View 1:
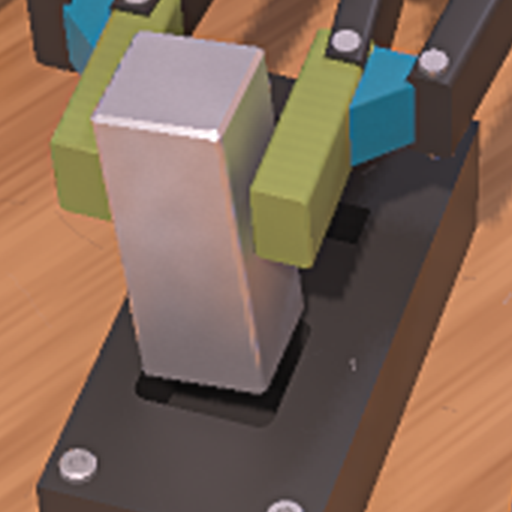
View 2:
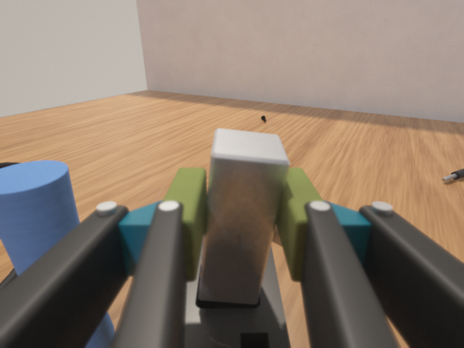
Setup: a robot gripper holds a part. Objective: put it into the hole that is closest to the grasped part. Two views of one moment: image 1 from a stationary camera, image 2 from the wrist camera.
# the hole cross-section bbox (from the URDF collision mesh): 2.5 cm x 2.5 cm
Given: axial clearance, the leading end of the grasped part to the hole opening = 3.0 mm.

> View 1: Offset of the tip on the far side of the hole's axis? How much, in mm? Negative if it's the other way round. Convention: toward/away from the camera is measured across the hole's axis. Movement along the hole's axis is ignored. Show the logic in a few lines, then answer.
View 1: tip at (225,341), hole at (223,358)
View 2: tip at (228,279), hole at (228,282)
Let g be the gap along the axis, d the offset away from view 1's camera, and s the offset to the right in view 1
s ≈ 0.4 mm
In view 1 it looks 3.0 mm out along the axis: 0.63 g + 0.77 d = 3.0
In view 2 it looks 1.0 mm out along the axis: 0.69 g - 0.68 d - 0.25 s = 1.0
Solving: g = 3.0 mm, d = 1.4 mm
Answer: 1.4
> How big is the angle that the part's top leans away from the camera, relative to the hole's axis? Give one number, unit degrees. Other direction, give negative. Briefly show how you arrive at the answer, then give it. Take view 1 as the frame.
Tip at (225,341)
50 mm back along its center line: (185,126)
If it were straight, that would be at (214,143)
The difference has a component of 20.3 px away from the camera
At about 4.56 px/mm, that's 20.3 / 4.56 = 4.5 mm
Its top leans asin(4.5 / 50) = 5° that way, so its tip points towards the camera
Answer: 5
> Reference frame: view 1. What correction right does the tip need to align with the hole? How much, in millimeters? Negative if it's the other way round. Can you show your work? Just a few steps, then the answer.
Tip at (225,341), hole at (223,358)
Gap along the axis ≈ 3.0 mm
Pushed straight in, it lands at (225,352)
Its miss has a component of 2.5 px right
Scale that way ≈ 5.82 px/mm
Offset = 2.5 / 5.82 = 0.4 mm
Answer: -0.4
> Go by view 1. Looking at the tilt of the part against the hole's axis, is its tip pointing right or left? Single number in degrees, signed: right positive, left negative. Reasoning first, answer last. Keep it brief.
Tip at (225,341)
50 mm back along its center line: (185,126)
If it were straight, that would be at (214,143)
The difference has a component of 28.0 px left
At about 6.24 px/mm, that's 28.0 / 6.24 = 4.5 mm
Its top leans asin(4.5 / 50) = 5° that way, so its tip points right
Answer: 5
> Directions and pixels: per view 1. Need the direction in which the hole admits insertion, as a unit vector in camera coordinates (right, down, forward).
[-0.03, 0.63, 0.78]
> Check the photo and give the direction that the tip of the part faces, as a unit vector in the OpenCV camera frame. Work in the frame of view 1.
[0.07, 0.69, 0.72]
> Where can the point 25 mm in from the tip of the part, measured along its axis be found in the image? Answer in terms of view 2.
(235,231)
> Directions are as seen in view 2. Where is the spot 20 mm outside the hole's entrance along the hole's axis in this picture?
(227,244)
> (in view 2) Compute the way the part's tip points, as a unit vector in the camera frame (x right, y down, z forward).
[-0.11, 0.88, 0.47]
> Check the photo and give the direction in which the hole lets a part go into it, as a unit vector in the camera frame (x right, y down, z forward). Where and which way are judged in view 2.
[0.00, 0.90, 0.43]
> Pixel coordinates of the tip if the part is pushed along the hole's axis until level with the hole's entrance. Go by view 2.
(228,285)
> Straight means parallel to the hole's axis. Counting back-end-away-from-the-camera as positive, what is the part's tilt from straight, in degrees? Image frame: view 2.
-3 degrees
